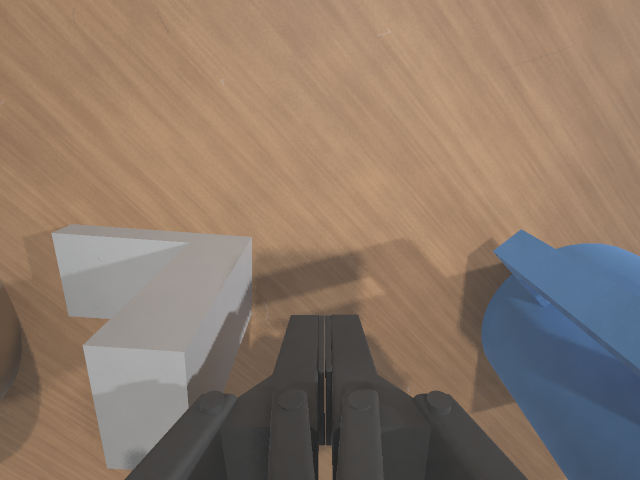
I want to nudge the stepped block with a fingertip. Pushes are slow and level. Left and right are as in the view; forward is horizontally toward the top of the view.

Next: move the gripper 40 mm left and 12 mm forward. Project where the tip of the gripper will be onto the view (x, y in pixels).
[187, 312]

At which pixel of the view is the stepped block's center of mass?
[177, 308]

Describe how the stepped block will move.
It slides, and turns counterclockwise by about 5° (seen from above).
